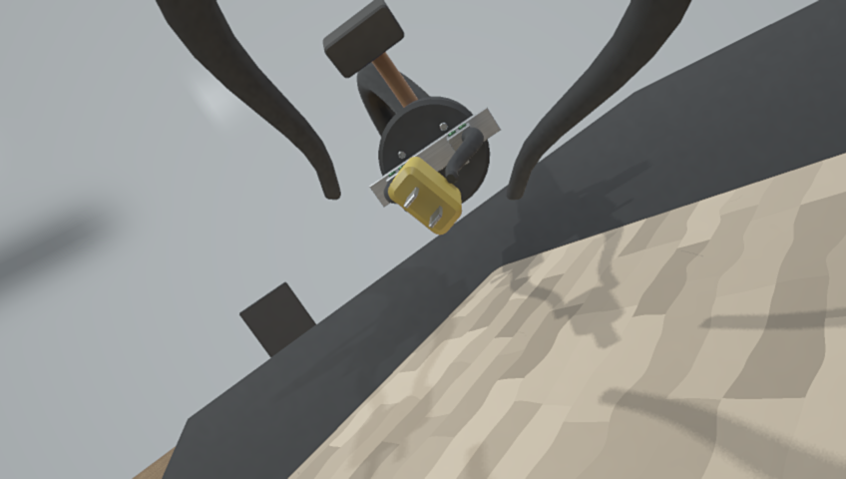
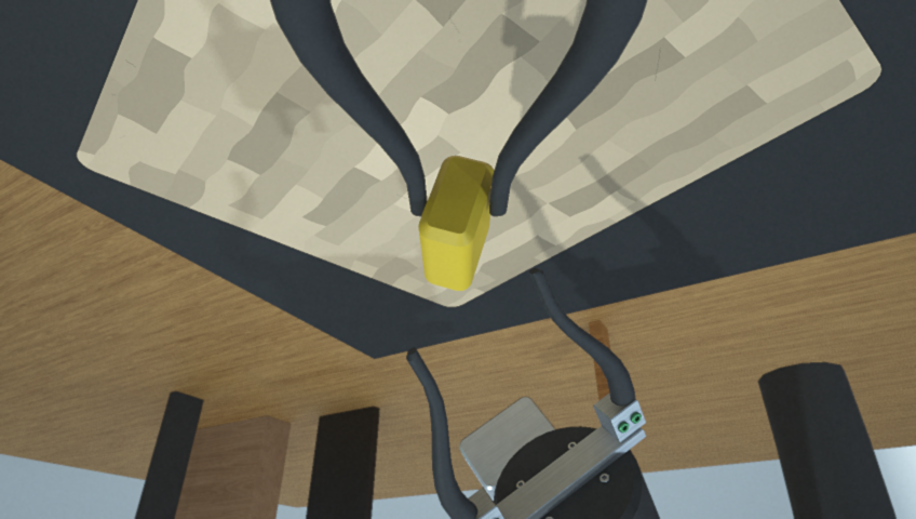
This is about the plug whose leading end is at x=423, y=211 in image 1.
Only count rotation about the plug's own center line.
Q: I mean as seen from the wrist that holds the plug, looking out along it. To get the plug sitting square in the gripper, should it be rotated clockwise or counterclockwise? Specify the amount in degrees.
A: Counterclockwise, 17°
